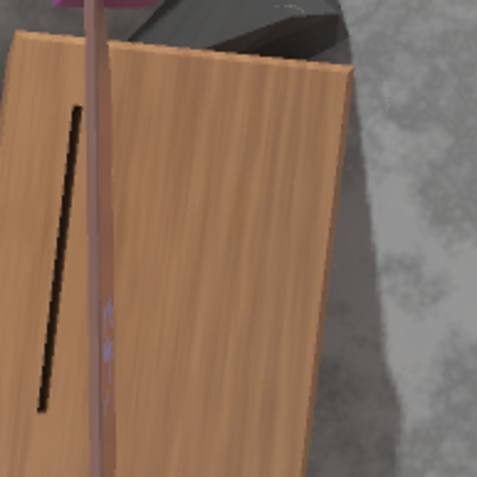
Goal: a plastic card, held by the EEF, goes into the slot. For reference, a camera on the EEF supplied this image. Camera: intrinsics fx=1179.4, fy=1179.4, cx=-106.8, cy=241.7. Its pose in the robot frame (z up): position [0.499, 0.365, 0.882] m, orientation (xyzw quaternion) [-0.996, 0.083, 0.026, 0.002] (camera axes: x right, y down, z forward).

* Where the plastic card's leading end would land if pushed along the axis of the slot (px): (80,263)

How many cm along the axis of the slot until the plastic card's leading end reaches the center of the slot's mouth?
Can't tell exactly when looking along the axis: roughly 3.1 to 5.3 cm. A side view would settle it.
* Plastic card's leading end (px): (110,268)

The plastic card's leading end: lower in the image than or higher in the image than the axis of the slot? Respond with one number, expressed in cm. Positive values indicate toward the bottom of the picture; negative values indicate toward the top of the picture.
0.1

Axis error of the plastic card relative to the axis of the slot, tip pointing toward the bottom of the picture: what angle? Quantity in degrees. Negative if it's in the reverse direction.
-1
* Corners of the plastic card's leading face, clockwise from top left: (105,88), (111,88), (115,448), (109,447)

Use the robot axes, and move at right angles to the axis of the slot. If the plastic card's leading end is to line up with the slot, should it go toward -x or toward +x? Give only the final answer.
-x

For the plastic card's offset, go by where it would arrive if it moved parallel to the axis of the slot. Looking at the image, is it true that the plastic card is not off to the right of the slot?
No

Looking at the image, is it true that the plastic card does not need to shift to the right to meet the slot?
Yes
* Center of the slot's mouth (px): (59,259)
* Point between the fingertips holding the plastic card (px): (100,286)

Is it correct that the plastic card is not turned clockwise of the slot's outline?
Yes

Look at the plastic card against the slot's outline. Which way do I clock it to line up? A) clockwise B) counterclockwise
A

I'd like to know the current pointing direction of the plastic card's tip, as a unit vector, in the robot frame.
[0.14, -0.01, -0.99]
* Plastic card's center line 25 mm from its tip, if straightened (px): (137,273)

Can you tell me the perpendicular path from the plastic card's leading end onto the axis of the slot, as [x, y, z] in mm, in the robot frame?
[-3.5, 1.2, 0.0]

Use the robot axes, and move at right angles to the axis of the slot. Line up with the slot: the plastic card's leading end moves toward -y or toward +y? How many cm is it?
0.1 cm +y
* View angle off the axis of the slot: 5 degrees
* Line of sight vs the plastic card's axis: 2 degrees
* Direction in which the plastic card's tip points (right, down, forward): [0.19, -0.01, 0.98]

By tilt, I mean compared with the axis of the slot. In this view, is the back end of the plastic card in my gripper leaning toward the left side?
Yes

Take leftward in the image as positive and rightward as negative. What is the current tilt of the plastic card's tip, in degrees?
-8°
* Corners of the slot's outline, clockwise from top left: (72,108), (82,109), (47,411), (37,410)
